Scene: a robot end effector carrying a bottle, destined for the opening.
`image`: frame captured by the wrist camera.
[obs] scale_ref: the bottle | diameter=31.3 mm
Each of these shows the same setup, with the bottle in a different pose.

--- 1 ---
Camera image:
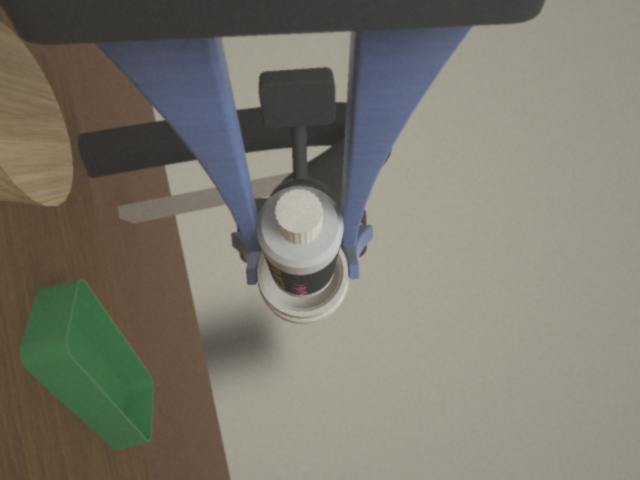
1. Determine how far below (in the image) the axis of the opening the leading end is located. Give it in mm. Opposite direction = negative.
3.5

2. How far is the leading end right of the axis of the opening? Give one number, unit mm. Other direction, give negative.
0.6

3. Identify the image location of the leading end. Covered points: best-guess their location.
[302, 267]

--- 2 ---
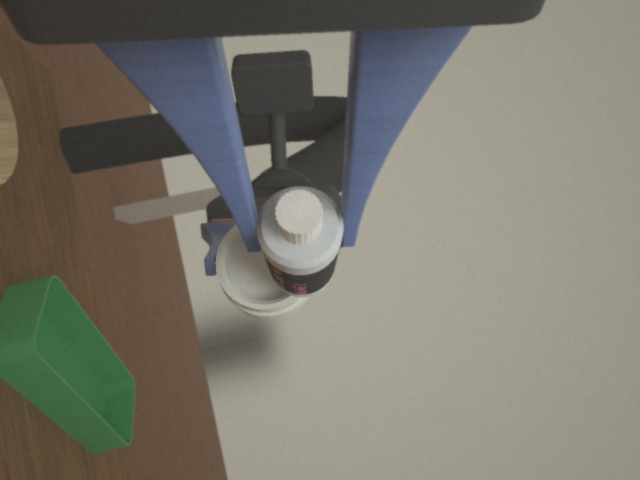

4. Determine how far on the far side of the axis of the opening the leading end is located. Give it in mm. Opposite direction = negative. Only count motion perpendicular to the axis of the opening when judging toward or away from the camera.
-8.8

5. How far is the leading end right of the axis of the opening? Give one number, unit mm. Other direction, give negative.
17.1

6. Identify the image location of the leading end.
[302, 266]

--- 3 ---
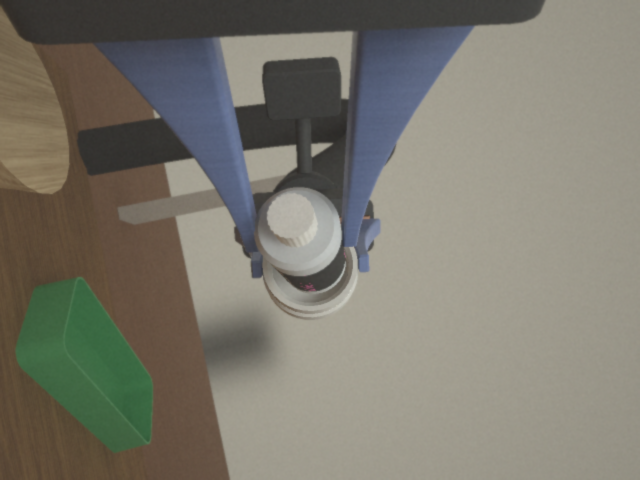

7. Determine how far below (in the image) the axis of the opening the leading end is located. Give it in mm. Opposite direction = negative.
2.5

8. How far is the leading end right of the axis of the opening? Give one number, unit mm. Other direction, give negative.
2.0

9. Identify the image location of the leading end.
[314, 262]

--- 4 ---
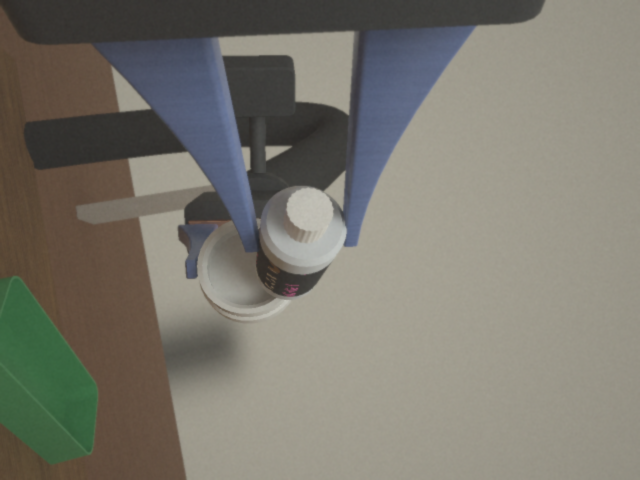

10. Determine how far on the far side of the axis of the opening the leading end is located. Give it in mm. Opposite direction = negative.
-5.6

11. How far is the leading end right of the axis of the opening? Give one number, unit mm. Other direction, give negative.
19.0

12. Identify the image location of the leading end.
[287, 269]

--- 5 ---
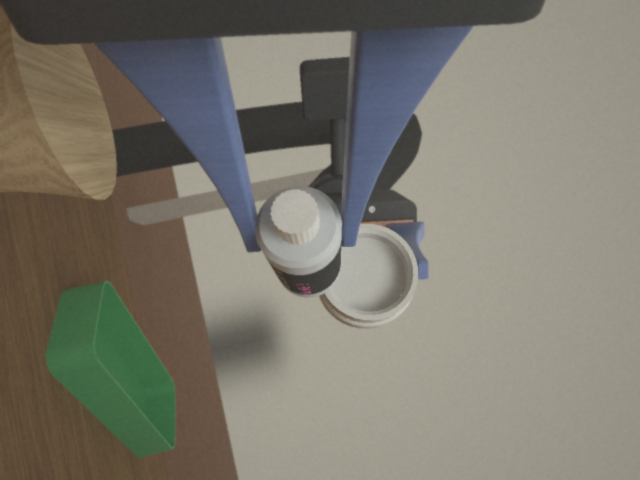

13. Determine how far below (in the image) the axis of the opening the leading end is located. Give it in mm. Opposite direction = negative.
-1.2

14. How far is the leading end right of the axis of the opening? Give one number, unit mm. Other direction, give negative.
-29.5

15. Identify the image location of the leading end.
[308, 266]

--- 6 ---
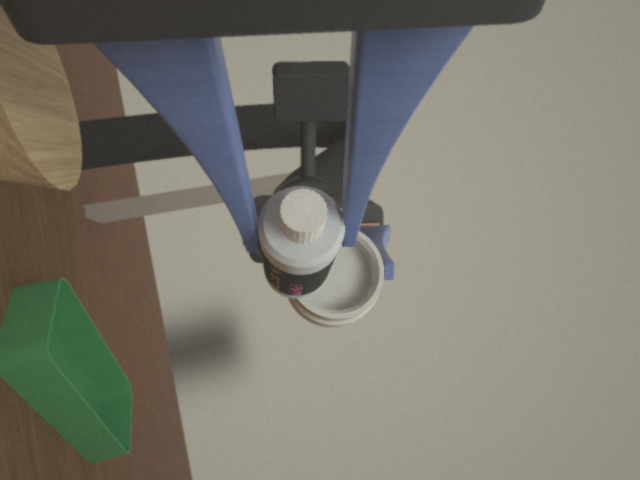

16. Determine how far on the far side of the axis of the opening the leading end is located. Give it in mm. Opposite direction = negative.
-6.8

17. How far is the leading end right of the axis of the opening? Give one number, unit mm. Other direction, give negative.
-19.4

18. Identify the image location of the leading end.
[296, 267]

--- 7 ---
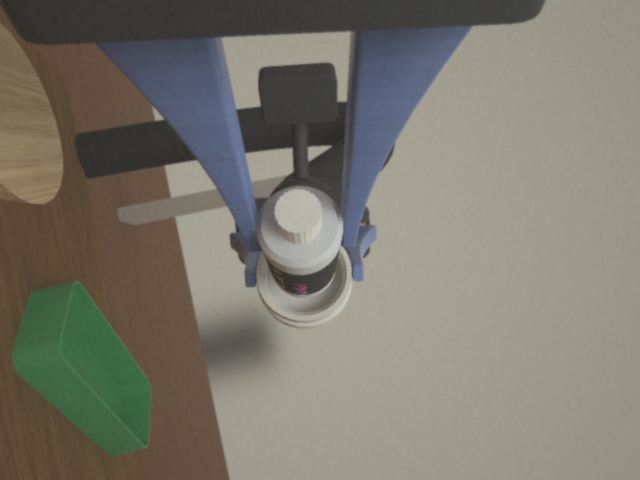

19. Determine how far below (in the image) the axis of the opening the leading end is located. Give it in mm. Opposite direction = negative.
0.0

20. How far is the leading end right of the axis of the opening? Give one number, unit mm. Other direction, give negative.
0.0

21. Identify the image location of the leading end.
[303, 267]
